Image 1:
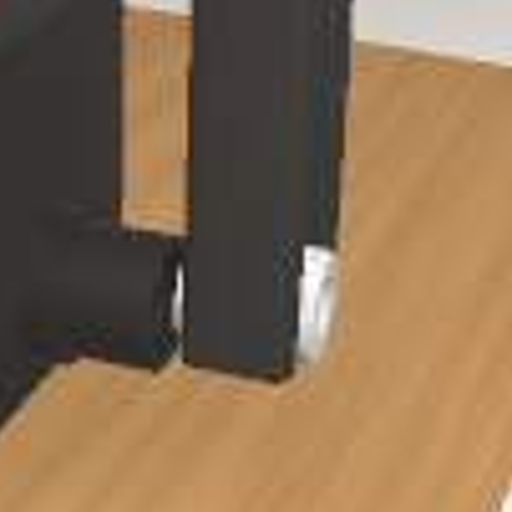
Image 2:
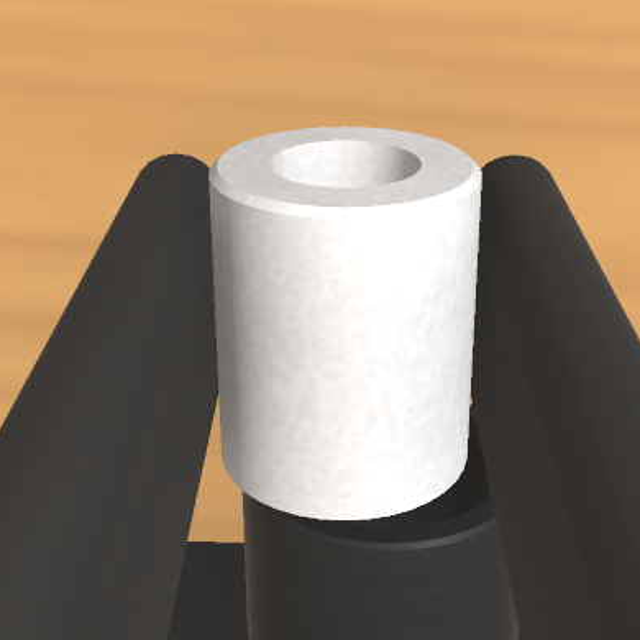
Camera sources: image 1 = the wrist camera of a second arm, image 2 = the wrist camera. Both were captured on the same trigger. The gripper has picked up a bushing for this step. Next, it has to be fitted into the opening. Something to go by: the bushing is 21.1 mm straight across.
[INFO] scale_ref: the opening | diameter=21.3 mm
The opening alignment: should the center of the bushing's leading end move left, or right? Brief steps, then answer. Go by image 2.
Leading end at (344, 445), opening at (385, 455)
Gap along the axis ≈ 3.0 mm
Pushed straight in, it lands at (344, 475)
Its miss has a component of 41.1 px left
Scale that way ≈ 11.28 px/mm
Offset = 41.1 / 11.28 = 3.6 mm
So: right

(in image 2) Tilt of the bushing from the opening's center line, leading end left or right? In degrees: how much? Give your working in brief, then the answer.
Leading end at (344, 445)
20 mm back along its center line: (345, 230)
If it were straight, that would be at (345, 230)
The difference has a component of 0.0 px right
At about 12.59 px/mm, that's 0.0 / 12.59 = 0.0 mm
Its back end leans asin(0.0 / 20) = 0° that way
So: 0 degrees

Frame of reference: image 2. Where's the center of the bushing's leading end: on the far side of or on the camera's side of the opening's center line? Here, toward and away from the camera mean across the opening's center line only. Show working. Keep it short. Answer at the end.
Image 2: leading end at (344, 445), opening at (385, 455)
Image 1: leading end at (192, 283), opening at (170, 304)
Let g be the gap along the axis, d the offset away from image 2's camera, and s the offset to the right in image 2
s ≈ -3.6 mm
In image 2 it looks 0.7 mm out along the axis: 0.84 g + 0.55 d + 0.01 s = 0.7
In image 1 it looks -4.5 mm across the axis (down is positive): 0.9 d + 0.44 s = -4.5
Solving: g = 3.0 mm, d = -3.2 mm
So: camera's side

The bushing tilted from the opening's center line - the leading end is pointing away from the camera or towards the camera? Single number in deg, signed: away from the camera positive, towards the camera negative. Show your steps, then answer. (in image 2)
If it were straight, the bushing would be seen about 57° from end-on
It's seen about 57° from end-on
Its back end leans 57 - 57 = 0°
So: 0
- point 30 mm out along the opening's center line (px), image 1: (326, 333)
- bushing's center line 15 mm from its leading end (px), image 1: (269, 297)
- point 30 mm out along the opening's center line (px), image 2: (392, 134)
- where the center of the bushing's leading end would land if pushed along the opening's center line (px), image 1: (177, 281)

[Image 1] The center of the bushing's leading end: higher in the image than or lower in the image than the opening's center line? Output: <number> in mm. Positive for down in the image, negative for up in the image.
-4.5

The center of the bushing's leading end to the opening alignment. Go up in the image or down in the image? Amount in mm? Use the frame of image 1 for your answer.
4.5 mm down

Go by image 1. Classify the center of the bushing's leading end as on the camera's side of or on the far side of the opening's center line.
far side
